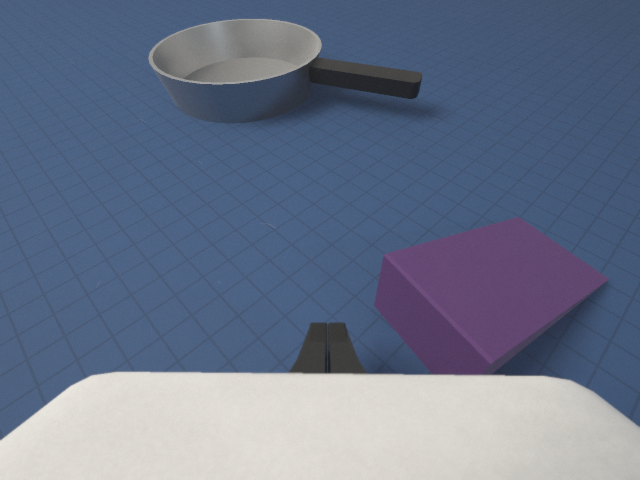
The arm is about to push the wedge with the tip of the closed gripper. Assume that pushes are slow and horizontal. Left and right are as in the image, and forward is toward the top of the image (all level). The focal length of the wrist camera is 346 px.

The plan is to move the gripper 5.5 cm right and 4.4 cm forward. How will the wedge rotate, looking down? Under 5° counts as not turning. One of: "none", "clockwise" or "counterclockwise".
clockwise

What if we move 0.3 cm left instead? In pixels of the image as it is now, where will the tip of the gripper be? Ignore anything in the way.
(320, 335)

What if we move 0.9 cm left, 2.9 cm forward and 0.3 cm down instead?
(307, 281)
